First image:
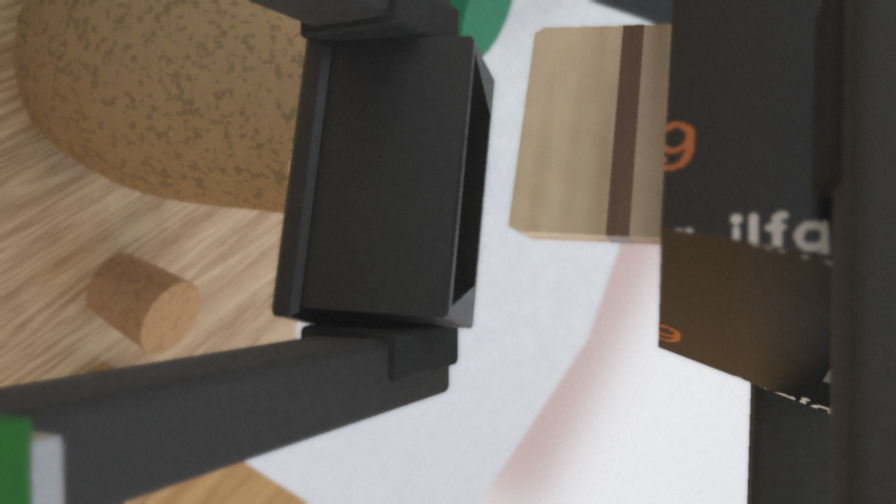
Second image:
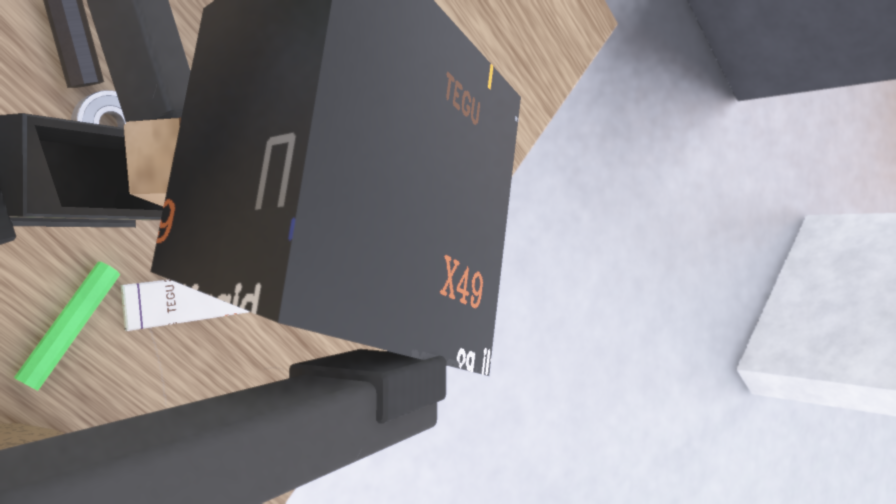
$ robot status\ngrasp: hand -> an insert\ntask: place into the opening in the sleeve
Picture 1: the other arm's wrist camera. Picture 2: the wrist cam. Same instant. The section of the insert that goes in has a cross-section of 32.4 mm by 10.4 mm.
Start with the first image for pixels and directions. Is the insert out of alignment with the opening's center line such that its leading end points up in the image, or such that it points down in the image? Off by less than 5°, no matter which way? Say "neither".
neither
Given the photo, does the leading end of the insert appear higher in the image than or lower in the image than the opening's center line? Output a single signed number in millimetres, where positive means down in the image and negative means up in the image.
-6
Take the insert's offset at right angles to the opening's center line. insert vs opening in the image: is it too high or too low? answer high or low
high
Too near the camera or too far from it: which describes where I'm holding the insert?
Too far from it.
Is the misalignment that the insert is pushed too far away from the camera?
Yes
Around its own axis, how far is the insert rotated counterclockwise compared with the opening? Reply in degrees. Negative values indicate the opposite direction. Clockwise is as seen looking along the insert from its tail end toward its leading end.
-14.4
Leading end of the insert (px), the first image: [526, 144]
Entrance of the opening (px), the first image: [473, 187]
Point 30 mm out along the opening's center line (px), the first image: [700, 193]
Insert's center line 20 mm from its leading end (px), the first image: [674, 146]
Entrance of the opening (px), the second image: [128, 173]
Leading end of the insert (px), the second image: [188, 186]
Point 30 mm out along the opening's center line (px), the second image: [270, 168]
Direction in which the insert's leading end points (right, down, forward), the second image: [-0.89, -0.02, 0.45]
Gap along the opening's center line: 7 mm
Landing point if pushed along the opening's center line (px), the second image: [160, 186]
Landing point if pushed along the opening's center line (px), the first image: [480, 143]
